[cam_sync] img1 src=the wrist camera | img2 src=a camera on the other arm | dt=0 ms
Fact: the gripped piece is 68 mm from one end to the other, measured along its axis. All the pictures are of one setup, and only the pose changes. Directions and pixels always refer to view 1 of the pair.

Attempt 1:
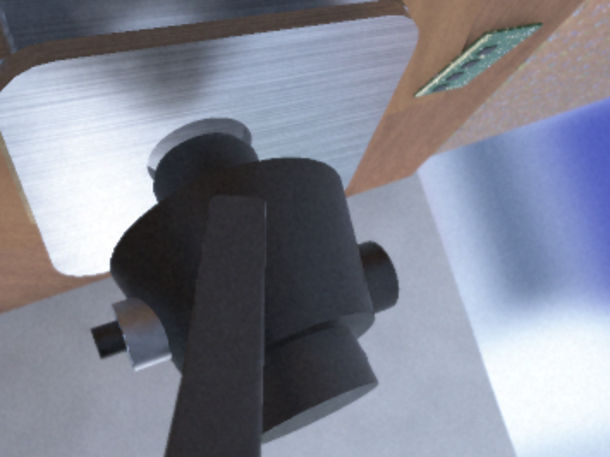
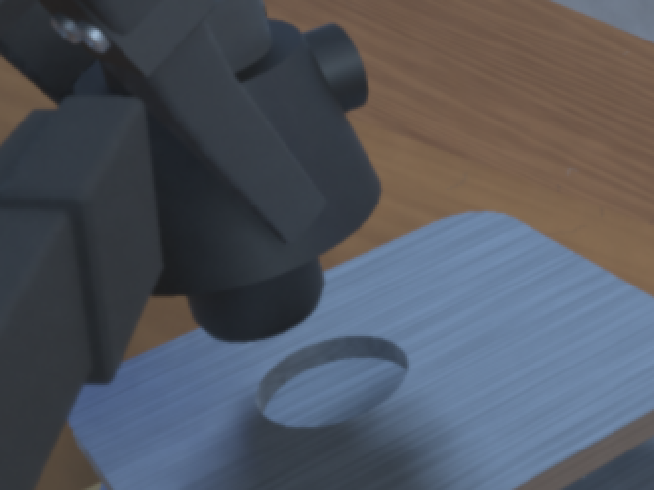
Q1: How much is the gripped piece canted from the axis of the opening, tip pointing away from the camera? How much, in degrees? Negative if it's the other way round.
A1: 0
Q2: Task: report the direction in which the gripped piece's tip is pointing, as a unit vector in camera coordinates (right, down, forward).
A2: [-0.43, -0.85, 0.30]

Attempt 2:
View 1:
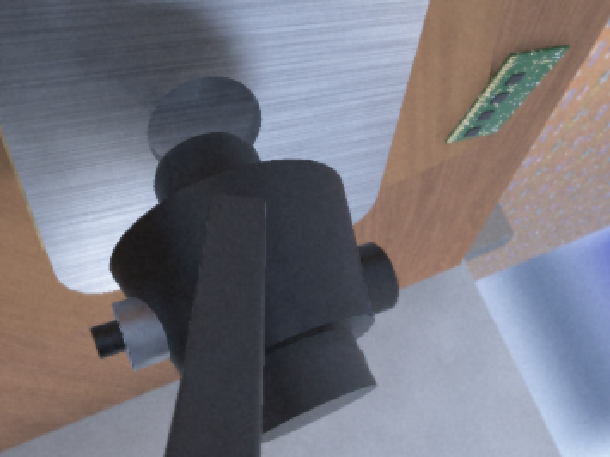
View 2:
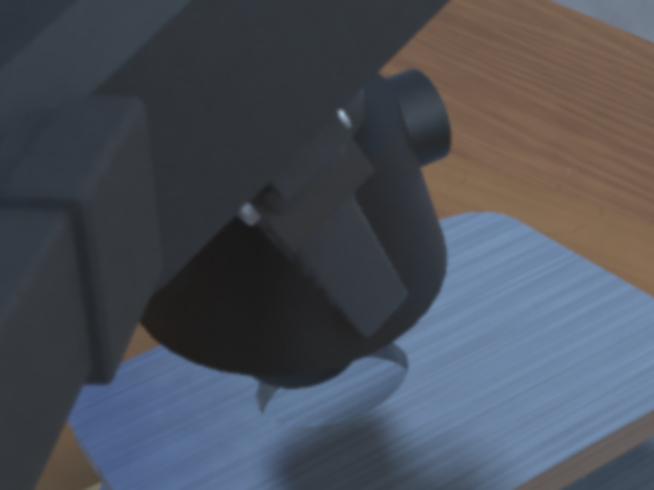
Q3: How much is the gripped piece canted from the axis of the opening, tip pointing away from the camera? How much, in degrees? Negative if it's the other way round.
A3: -16
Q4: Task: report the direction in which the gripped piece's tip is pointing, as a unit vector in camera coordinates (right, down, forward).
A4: [-0.42, -0.86, 0.29]

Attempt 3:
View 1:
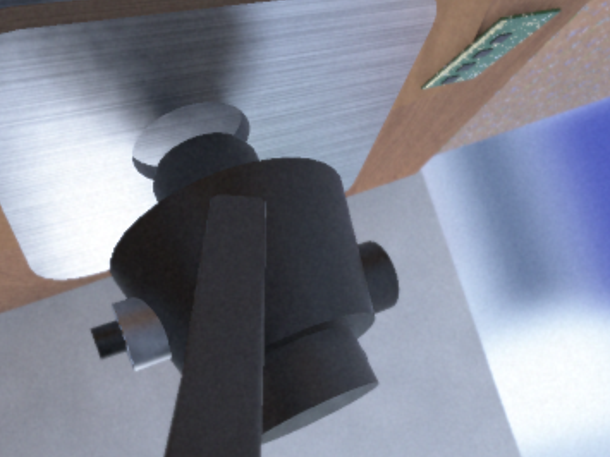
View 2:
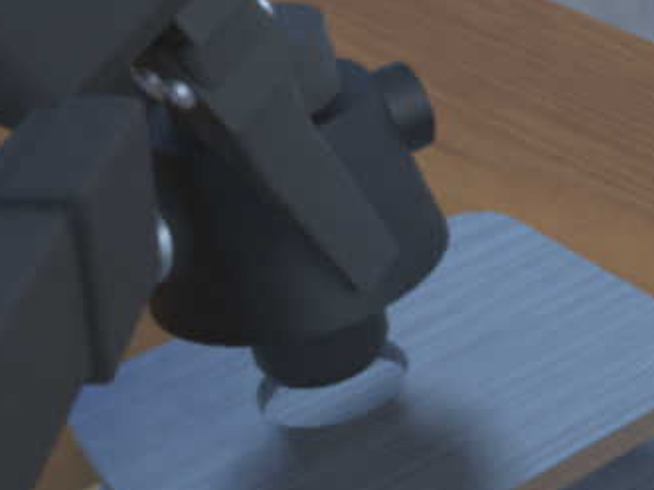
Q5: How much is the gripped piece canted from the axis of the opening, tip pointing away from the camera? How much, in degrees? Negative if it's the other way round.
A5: 0
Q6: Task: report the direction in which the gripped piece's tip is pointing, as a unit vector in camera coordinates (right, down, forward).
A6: [-0.43, -0.85, 0.30]

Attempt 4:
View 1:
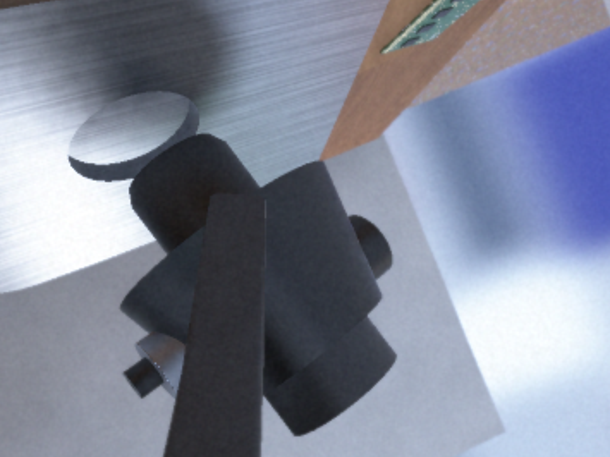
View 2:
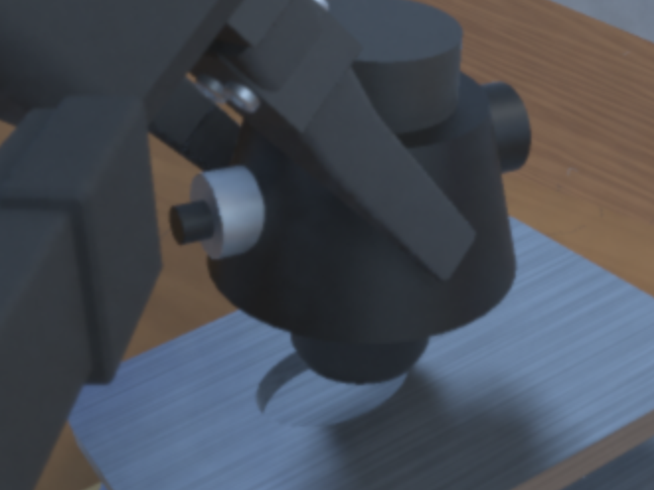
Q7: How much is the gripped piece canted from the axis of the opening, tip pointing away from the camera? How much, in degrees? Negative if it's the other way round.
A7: -12
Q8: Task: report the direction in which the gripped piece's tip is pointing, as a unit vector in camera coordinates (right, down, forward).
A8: [-0.60, -0.80, -0.01]

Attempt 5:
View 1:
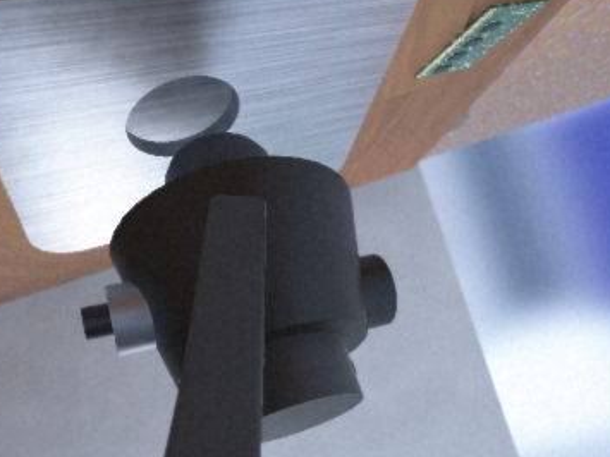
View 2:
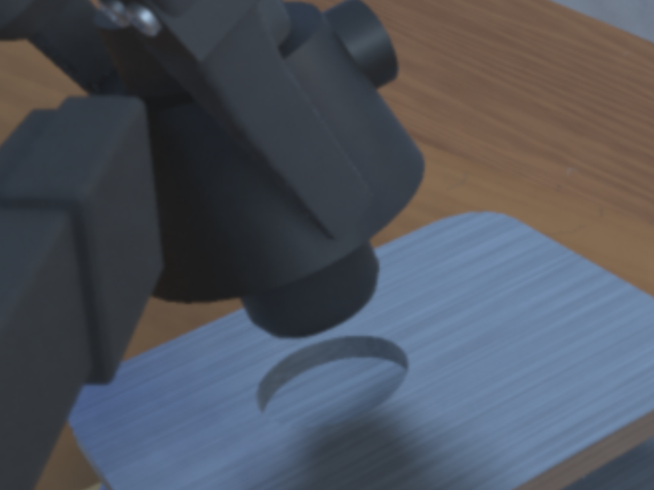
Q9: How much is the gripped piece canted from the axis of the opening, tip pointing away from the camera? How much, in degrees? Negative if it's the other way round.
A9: +5
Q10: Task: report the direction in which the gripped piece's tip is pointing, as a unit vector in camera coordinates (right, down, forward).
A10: [-0.32, -0.86, 0.39]

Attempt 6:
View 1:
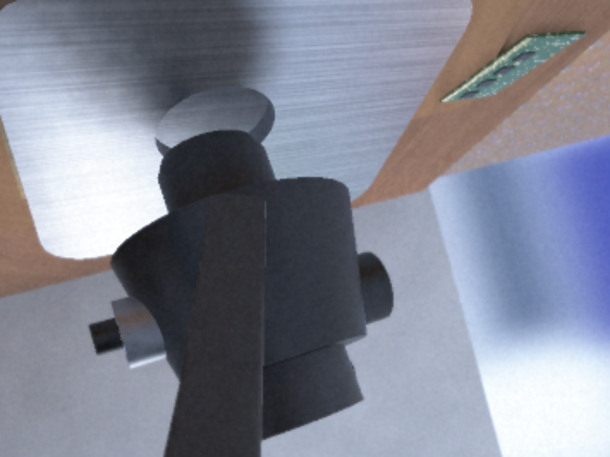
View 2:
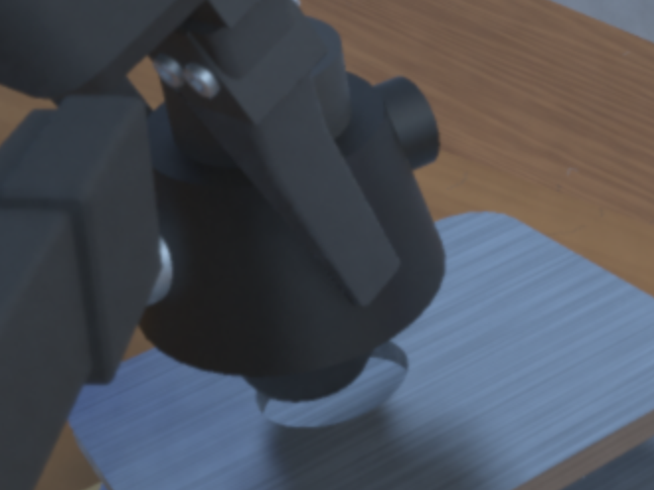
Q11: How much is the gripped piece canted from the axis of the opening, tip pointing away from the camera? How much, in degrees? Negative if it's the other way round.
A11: -9
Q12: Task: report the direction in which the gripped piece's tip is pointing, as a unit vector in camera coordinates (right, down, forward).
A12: [-0.34, -0.92, 0.17]
